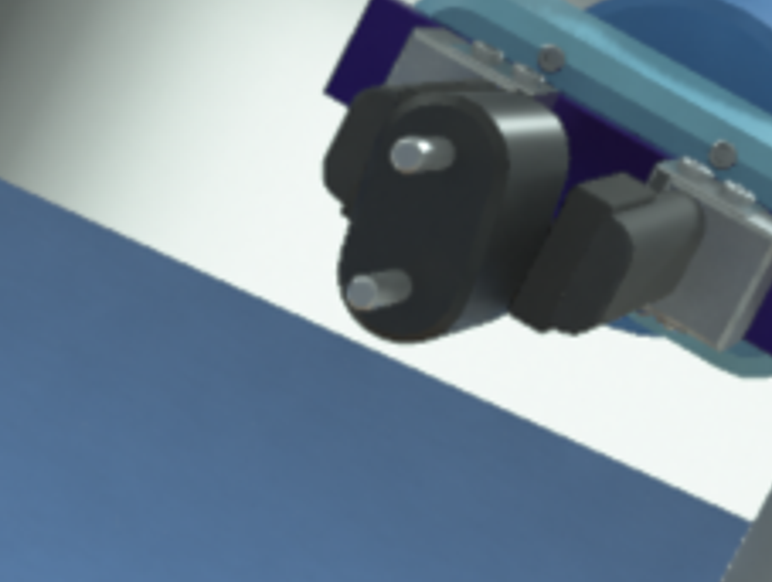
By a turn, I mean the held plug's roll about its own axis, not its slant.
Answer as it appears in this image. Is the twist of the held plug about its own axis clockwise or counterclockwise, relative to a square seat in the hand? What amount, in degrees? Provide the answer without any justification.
10.2 degrees counterclockwise
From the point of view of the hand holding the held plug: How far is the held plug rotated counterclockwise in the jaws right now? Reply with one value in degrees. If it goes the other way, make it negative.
-10.2
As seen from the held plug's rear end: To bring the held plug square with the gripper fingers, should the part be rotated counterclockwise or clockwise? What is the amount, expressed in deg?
10.2 degrees counterclockwise
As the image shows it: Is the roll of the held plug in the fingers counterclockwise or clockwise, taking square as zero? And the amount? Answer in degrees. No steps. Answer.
10.2 degrees counterclockwise
